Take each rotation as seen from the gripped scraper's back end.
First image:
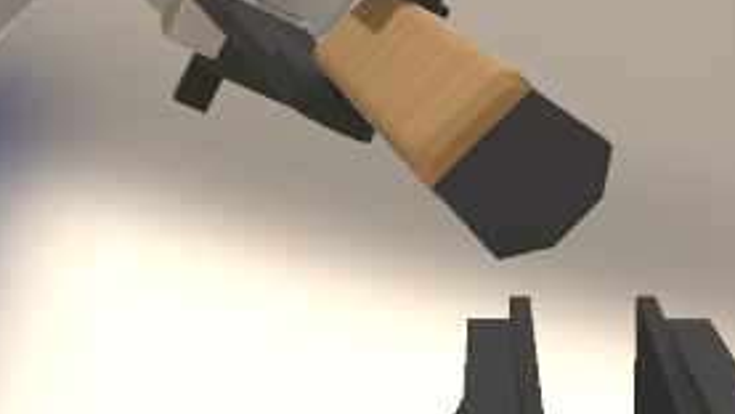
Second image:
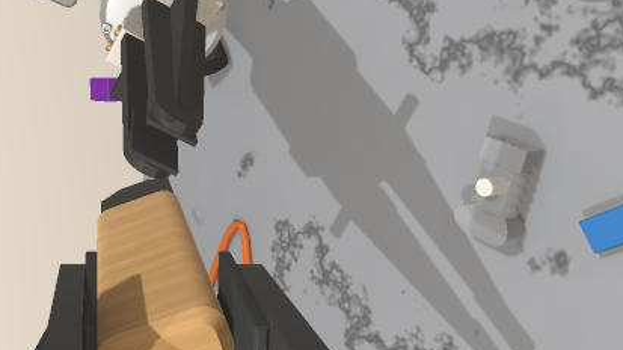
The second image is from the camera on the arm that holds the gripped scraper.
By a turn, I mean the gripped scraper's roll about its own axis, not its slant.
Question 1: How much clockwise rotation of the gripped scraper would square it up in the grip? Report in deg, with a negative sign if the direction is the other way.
20
